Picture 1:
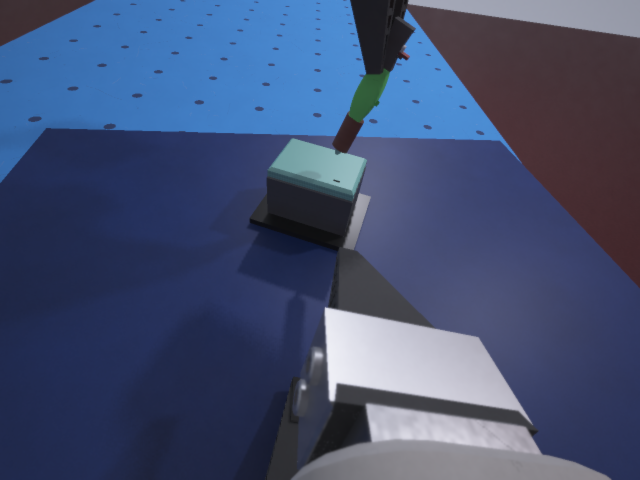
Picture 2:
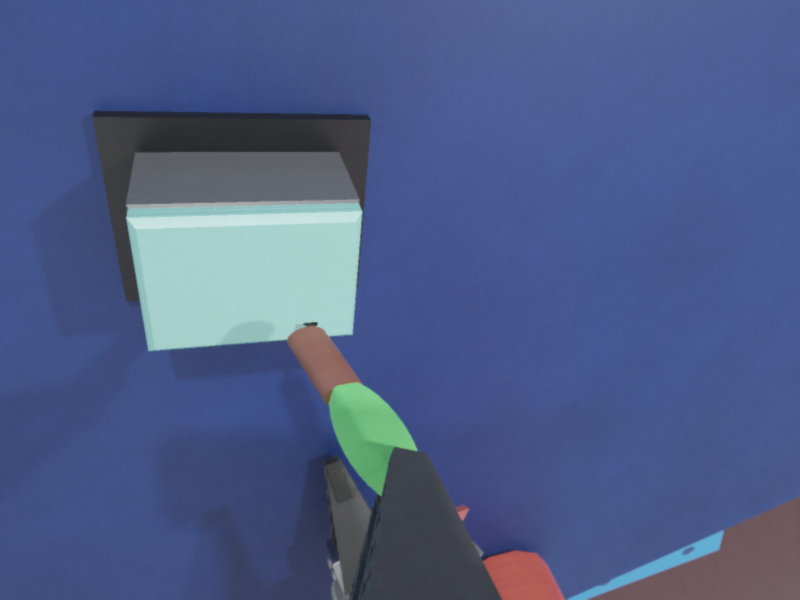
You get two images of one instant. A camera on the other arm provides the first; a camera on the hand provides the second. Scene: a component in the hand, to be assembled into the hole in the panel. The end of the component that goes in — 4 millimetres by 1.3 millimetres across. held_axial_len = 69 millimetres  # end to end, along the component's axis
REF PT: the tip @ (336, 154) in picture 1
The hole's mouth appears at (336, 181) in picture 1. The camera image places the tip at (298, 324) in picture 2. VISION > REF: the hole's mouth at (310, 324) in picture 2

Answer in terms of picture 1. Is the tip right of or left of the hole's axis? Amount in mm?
left, 3.1 mm

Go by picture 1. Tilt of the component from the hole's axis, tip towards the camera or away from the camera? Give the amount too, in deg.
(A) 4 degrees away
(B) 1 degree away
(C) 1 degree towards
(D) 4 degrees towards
A

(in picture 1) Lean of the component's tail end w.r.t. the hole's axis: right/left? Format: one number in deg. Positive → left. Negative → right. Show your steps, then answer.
Tip at (336, 154)
50 mm back along its center line: (380, 70)
If it were straight, that would be at (353, 57)
The difference has a component of 29.2 px right
At about 2.24 px/mm, that's 29.2 / 2.24 = 13.0 mm
Its tail end leans asin(13.0 / 50) = 15° that way, so its tip points left
So: -15

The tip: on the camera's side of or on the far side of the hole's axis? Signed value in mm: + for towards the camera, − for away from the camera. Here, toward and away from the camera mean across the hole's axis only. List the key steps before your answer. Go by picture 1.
Picture 1: tip at (336, 154), hole at (336, 181)
Picture 2: tip at (298, 324), hole at (310, 324)
Let g be the gap along the axis, d the offset away from picture 1's camera, and s the offset to the right in picture 1
s ≈ -3.1 mm
In picture 1 it looks 14.8 mm out along the axis: 0.79 g + 0.61 d + 0.01 s = 14.8
In picture 2 it looks -0.6 mm out along the axis: 0.63 g - 0.77 d + 0.02 s = -0.6
Solving: g = 11.2 mm, d = 9.8 mm
So: -9.8

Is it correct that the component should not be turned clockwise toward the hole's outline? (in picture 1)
Yes

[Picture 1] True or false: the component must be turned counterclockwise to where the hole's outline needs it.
True
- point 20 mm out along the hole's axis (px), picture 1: (342, 151)
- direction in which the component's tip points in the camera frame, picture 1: [-0.36, 0.53, 0.77]
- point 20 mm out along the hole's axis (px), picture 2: (322, 375)
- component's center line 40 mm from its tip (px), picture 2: (377, 443)
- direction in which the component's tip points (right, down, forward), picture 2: [-0.50, -0.56, 0.66]
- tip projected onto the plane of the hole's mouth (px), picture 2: (292, 297)
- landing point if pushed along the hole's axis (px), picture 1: (333, 170)
